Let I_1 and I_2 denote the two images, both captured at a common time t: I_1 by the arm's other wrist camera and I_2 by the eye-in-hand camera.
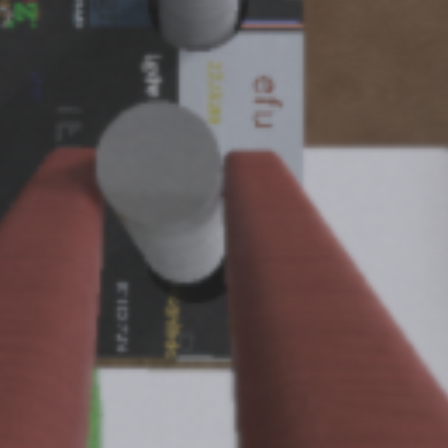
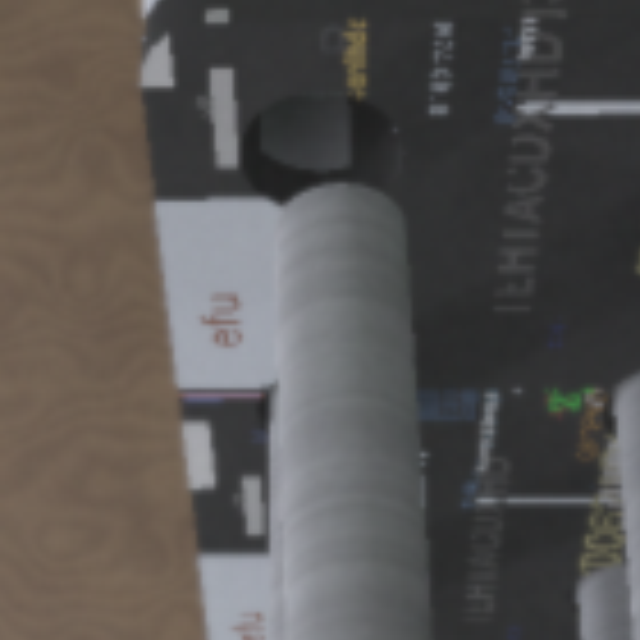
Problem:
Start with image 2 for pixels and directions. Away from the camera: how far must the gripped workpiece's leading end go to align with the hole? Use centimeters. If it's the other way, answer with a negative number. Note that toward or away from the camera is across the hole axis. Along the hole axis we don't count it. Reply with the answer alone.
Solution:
-0.1
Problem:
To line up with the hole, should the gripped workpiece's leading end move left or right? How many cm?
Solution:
Left, 0.2 cm
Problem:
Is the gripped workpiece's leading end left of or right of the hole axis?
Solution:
Right
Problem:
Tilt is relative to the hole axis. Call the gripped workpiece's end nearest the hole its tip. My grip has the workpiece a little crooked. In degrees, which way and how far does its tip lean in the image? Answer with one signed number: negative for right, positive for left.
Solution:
2°
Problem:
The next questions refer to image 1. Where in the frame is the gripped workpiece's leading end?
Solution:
(183, 240)
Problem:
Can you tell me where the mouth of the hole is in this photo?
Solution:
(195, 252)
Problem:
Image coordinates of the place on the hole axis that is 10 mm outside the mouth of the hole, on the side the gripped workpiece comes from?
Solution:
(195, 245)
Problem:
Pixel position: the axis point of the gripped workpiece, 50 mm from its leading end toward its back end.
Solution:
(167, 190)
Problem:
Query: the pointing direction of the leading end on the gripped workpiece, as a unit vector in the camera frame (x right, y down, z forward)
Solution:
[0.07, 0.11, 0.99]
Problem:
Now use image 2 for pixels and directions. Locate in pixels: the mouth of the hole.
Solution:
(321, 155)
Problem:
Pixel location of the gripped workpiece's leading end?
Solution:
(339, 232)
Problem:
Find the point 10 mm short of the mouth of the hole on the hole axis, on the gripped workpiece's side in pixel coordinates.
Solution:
(321, 242)
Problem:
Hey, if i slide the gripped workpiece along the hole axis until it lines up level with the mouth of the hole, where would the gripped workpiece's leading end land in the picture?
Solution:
(339, 162)
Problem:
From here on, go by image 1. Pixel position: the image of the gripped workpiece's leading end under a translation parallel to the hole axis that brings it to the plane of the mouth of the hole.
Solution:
(184, 246)
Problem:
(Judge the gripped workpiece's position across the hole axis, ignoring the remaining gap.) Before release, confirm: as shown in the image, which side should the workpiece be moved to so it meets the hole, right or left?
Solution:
Right
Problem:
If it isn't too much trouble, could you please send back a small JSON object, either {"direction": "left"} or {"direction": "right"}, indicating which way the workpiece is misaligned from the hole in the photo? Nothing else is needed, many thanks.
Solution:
{"direction": "left"}
